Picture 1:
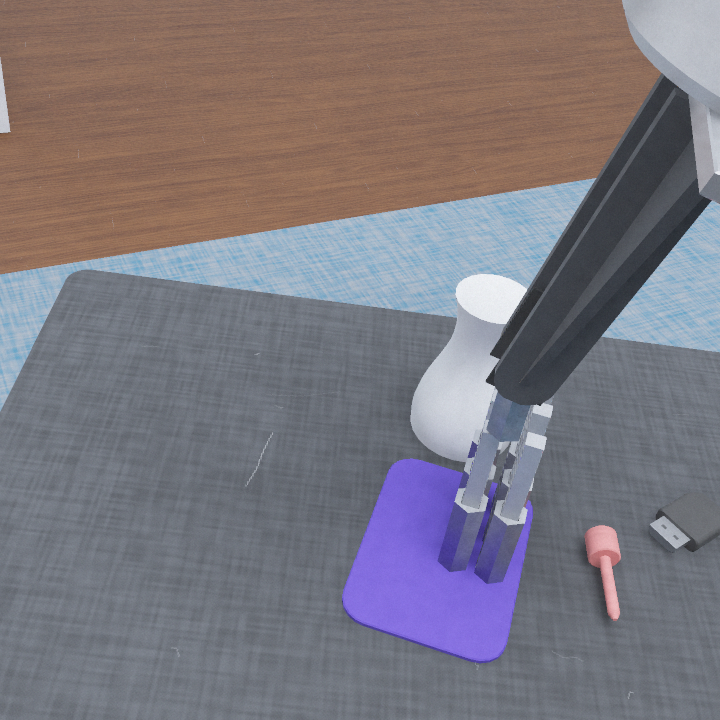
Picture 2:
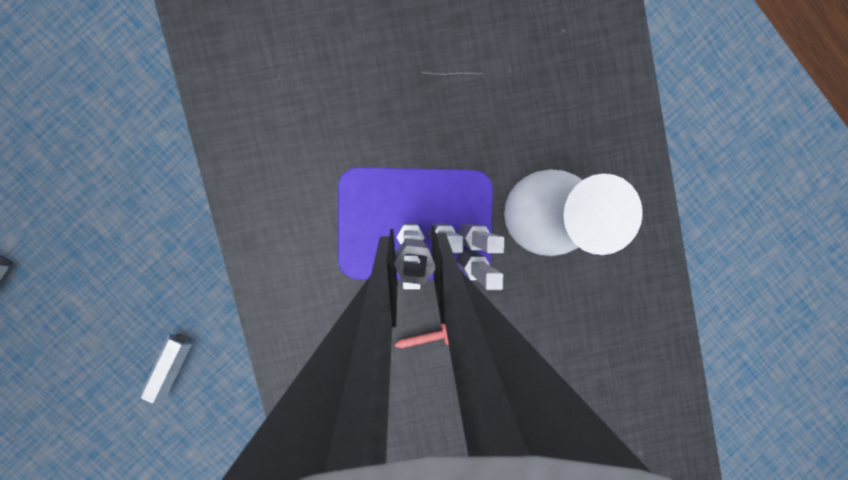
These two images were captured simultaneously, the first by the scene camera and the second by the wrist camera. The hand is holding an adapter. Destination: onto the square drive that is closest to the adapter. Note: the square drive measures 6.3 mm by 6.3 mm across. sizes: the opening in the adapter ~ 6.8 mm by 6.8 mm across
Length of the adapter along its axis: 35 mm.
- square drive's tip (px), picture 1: [493, 428]
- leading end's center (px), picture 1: [504, 429]
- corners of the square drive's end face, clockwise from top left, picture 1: [486, 419], [504, 424], [501, 437], [482, 431]
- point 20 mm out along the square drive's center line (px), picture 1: [507, 384]
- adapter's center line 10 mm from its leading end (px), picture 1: [511, 408]
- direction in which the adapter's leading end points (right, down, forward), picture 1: [-0.12, 0.75, 0.65]
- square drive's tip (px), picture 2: [412, 243]
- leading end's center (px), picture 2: [412, 253]
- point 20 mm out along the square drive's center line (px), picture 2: [413, 248]
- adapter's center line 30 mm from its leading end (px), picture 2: [414, 263]
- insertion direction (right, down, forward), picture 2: [-0.06, -0.08, 0.99]
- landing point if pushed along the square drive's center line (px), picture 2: [412, 253]
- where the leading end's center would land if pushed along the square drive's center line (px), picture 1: [504, 431]
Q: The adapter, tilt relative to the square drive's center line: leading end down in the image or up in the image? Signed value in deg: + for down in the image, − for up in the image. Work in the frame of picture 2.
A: 0
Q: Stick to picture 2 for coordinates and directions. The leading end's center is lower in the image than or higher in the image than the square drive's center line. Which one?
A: lower
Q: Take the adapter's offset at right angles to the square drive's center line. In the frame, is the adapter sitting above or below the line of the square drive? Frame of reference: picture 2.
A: Below
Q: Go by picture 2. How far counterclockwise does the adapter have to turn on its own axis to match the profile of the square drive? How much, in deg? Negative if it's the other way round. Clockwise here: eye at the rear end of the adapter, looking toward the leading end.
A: 6
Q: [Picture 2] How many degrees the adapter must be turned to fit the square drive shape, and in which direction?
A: 6° counterclockwise
